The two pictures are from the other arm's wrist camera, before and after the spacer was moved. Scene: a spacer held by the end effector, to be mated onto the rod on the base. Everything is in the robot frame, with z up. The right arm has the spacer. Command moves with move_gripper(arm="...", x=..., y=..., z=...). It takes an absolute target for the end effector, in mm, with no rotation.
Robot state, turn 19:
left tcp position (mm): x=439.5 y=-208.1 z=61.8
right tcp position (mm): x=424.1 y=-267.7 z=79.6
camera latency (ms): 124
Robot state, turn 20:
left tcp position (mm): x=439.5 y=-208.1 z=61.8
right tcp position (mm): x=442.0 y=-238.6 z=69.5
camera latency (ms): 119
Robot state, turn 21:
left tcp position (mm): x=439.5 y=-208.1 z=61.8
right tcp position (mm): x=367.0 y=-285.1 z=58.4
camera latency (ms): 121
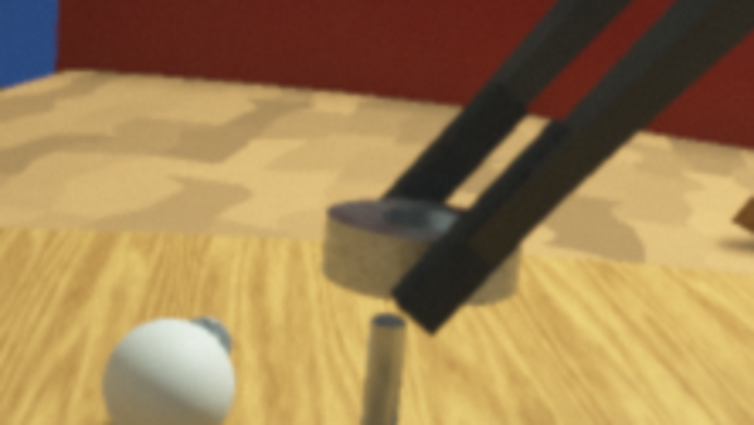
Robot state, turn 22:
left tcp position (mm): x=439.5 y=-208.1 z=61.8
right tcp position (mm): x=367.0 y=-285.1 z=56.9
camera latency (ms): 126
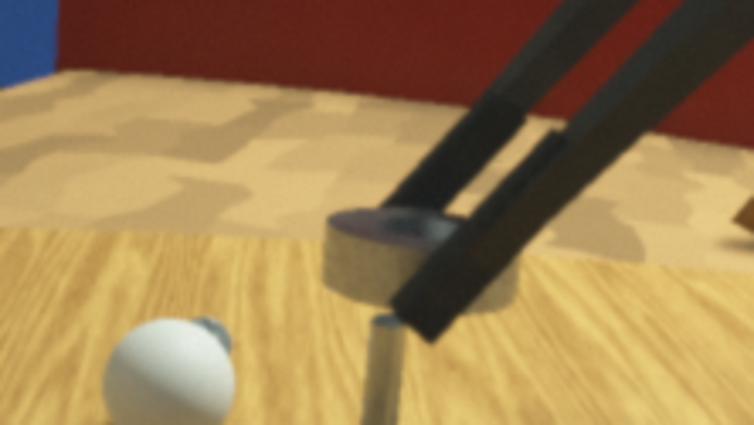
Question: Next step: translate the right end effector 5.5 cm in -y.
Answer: move_gripper(arm="right", x=367.0, y=-340.1, z=56.9)
